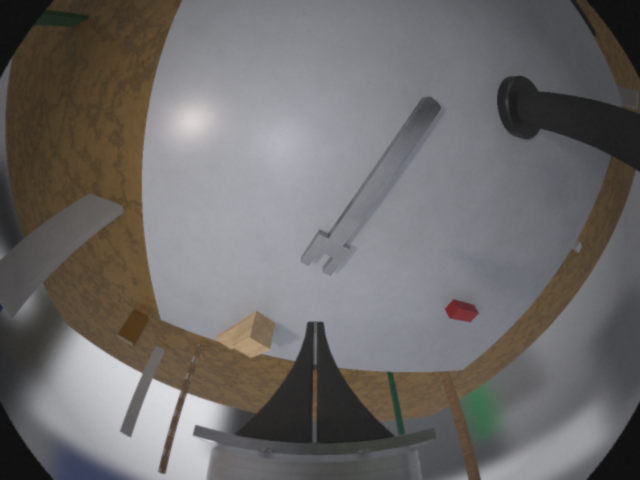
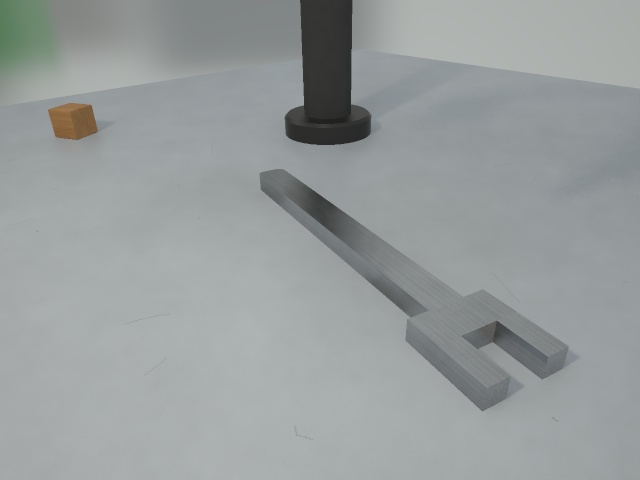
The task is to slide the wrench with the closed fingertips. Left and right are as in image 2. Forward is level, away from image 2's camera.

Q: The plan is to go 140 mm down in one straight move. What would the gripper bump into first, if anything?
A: Nothing
